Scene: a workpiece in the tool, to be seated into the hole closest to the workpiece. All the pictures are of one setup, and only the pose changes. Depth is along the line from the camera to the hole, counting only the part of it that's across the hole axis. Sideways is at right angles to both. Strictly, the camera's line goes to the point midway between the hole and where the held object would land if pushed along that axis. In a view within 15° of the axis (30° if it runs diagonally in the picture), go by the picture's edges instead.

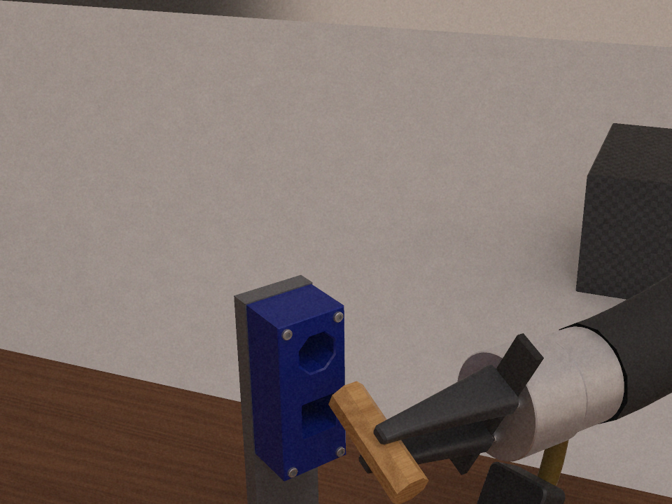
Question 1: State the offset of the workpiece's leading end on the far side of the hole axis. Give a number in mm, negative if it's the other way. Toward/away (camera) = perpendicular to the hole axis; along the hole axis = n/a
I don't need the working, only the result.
6.6
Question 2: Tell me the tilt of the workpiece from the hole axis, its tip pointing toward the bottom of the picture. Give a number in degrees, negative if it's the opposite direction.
-17
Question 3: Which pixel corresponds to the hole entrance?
[317, 353]

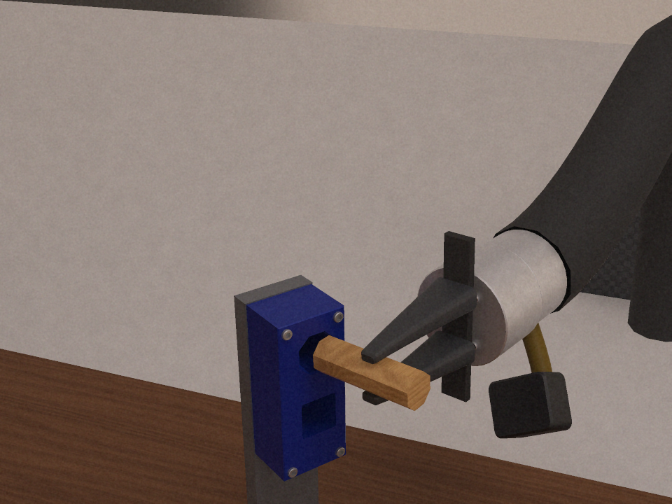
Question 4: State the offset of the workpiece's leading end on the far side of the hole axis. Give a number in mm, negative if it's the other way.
2.5
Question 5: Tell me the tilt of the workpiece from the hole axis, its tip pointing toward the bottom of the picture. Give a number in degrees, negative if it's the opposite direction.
12
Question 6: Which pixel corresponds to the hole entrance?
[317, 353]

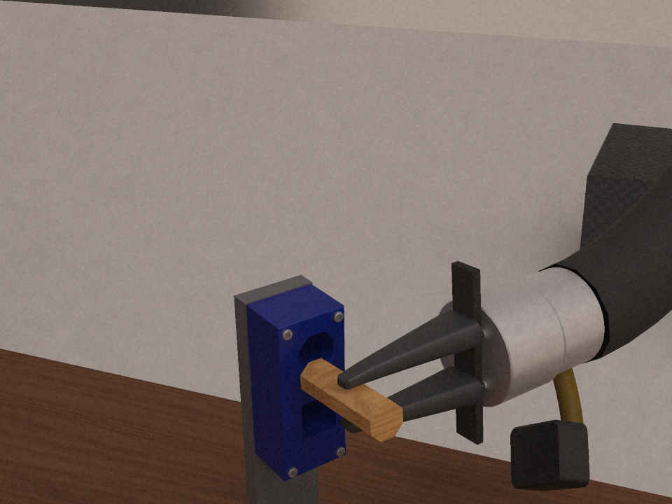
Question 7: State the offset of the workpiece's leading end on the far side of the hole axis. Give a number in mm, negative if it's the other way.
-0.2
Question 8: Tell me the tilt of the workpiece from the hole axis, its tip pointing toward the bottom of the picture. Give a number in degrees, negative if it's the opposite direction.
4
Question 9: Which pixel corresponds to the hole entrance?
[317, 353]

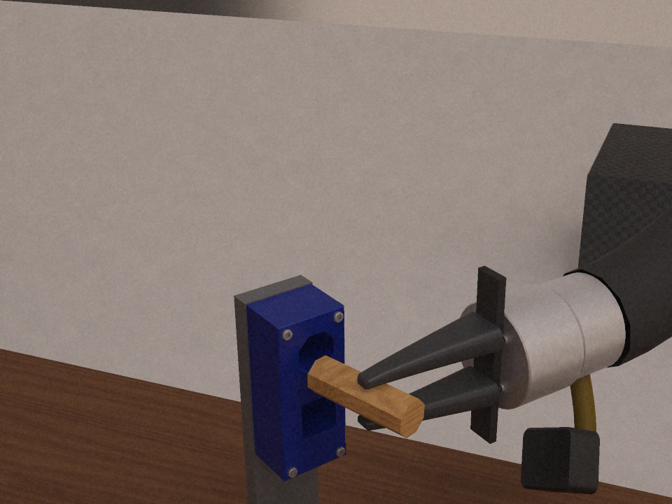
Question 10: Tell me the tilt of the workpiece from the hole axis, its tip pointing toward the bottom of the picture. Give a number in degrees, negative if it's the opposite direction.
10
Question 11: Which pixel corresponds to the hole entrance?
[317, 353]

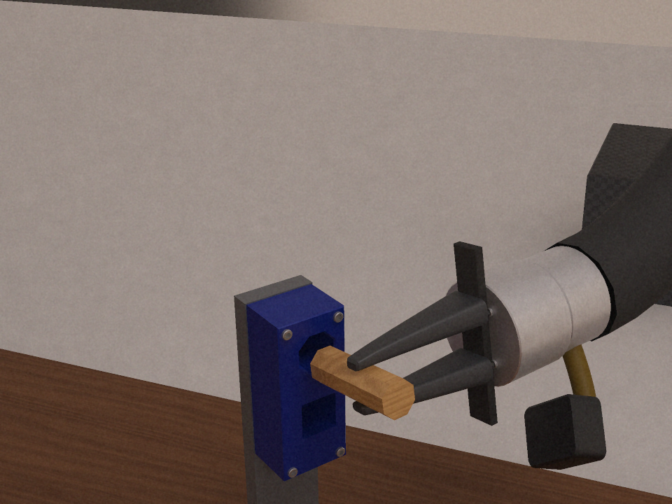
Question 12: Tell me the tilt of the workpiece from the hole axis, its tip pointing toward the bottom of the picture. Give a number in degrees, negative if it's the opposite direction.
7
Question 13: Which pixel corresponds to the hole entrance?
[317, 353]

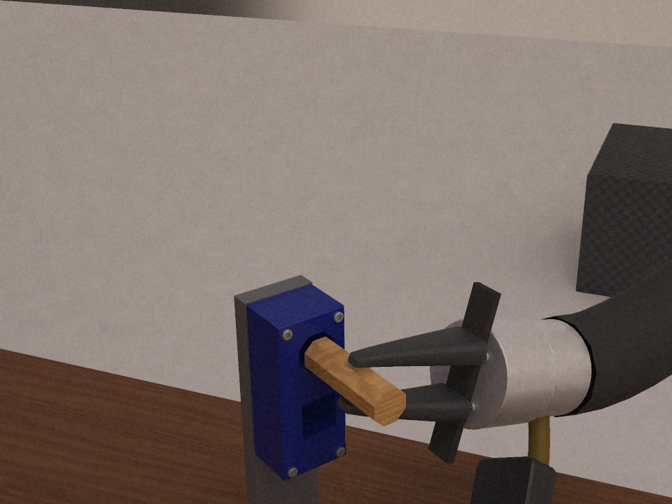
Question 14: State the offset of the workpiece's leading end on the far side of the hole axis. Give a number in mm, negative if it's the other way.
-0.5
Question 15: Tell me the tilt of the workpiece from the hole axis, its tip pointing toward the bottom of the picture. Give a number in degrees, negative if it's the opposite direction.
0
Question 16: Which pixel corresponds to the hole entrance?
[317, 353]

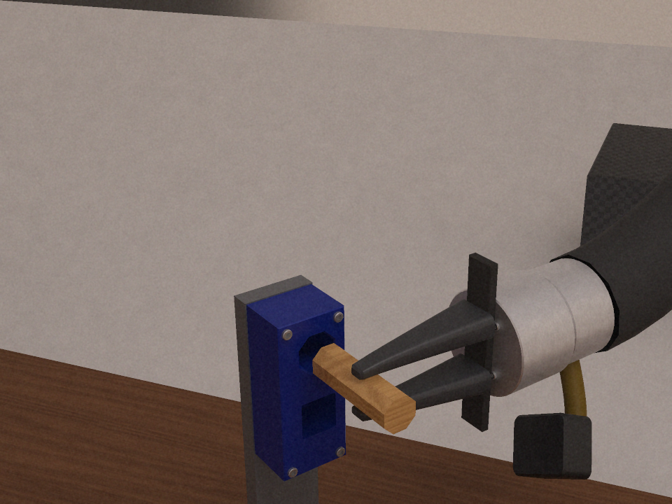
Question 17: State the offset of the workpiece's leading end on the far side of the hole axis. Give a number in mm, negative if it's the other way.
0.0
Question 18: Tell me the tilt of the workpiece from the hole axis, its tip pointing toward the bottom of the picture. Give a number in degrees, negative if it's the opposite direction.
0
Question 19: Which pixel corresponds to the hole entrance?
[317, 353]

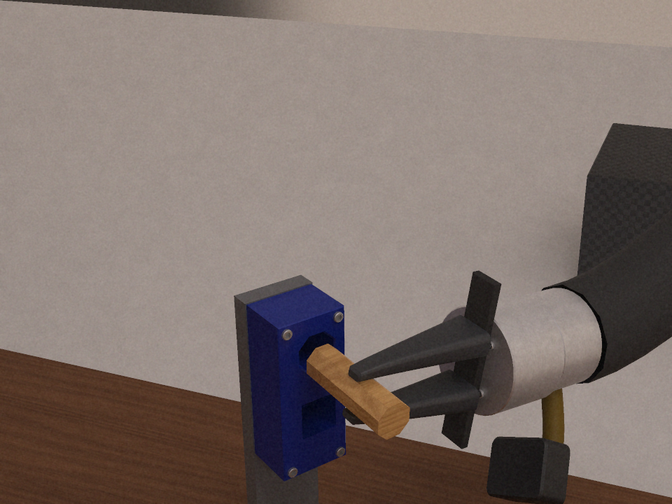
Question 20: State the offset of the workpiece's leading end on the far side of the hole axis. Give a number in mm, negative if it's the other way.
-2.3
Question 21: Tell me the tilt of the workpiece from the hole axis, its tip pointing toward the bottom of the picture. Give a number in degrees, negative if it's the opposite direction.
-2
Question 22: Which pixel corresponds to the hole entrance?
[317, 353]
